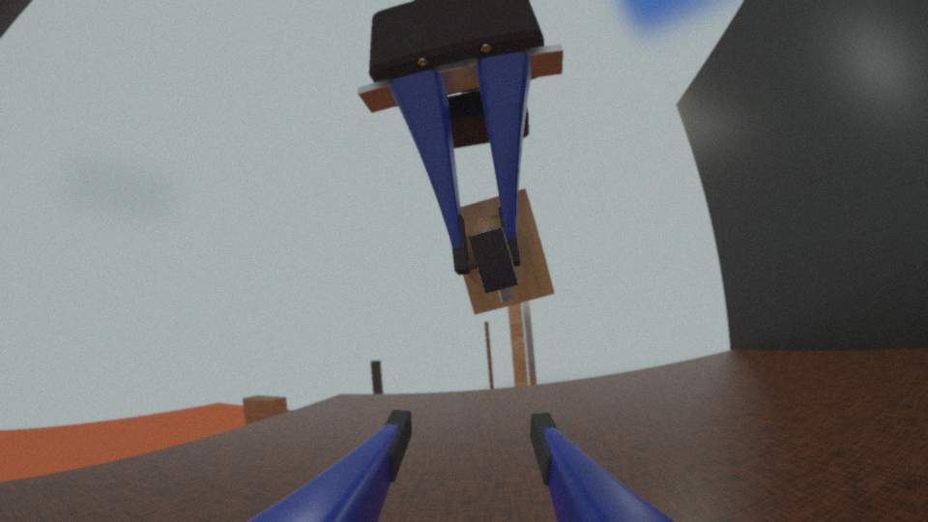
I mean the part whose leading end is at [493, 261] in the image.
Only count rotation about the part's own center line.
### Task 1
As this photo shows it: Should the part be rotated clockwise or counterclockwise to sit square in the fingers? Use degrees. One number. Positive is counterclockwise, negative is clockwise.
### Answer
-6
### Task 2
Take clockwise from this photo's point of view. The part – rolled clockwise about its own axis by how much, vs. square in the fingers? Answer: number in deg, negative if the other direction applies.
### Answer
-6
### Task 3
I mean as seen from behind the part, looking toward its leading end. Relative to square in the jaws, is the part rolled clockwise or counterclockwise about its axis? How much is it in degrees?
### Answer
clockwise, 6°
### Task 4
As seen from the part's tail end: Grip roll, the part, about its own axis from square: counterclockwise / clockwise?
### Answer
clockwise
